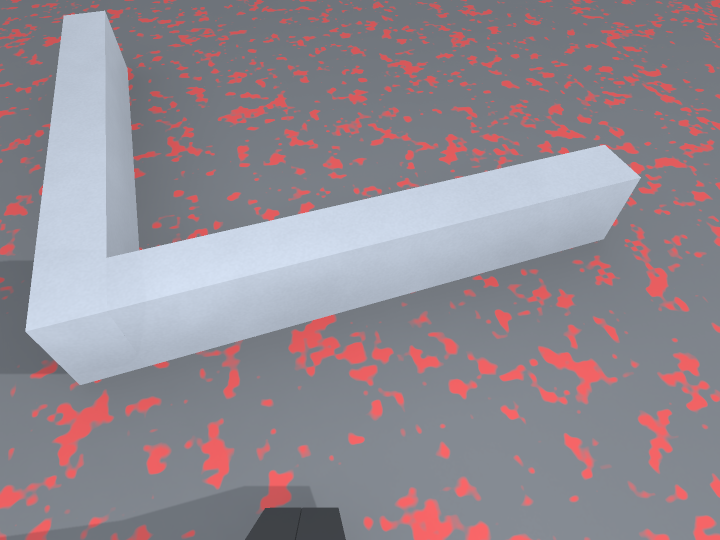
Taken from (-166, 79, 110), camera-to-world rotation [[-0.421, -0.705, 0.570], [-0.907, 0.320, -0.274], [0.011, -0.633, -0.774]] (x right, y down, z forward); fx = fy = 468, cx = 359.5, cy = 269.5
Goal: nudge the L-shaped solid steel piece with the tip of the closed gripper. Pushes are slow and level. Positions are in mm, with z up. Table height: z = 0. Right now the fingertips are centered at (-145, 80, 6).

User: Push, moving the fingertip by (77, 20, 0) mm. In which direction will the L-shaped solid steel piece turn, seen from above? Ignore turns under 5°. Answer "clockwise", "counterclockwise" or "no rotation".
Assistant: clockwise
